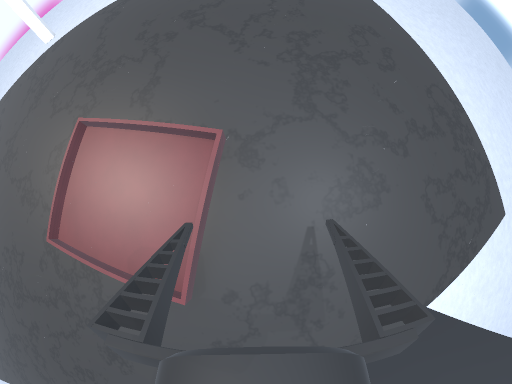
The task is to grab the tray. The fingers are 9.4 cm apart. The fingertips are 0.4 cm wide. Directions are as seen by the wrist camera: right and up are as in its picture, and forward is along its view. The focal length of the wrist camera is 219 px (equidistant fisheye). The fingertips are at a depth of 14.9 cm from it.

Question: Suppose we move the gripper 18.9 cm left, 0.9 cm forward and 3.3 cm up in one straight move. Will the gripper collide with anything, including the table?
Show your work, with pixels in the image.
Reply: Path of the gripper's tip: (259, 224) to (66, 180)
Height above the table: 2.6 cm to 2.6 cm
Nothing is in the way.
Answer: No.

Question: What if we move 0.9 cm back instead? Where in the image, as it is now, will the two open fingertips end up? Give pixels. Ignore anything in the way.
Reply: (189, 226) and (330, 223)

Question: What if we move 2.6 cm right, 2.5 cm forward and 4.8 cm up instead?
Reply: (232, 161) and (344, 160)

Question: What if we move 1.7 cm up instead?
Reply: (192, 200) and (326, 197)
